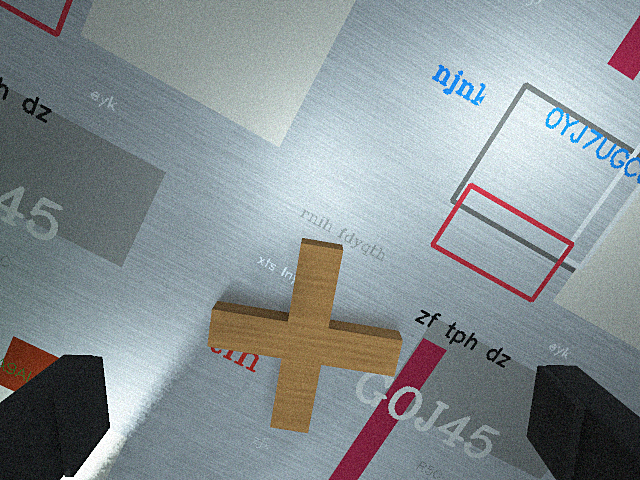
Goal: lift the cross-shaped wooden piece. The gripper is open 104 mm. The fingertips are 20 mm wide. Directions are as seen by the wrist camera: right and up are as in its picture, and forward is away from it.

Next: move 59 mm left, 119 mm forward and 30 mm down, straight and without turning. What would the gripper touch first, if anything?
Nothing

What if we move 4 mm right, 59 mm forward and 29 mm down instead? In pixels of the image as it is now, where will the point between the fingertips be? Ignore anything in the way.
[329, 414]

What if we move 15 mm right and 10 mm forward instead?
[374, 383]

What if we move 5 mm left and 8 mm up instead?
[299, 366]

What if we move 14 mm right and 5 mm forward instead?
[371, 389]
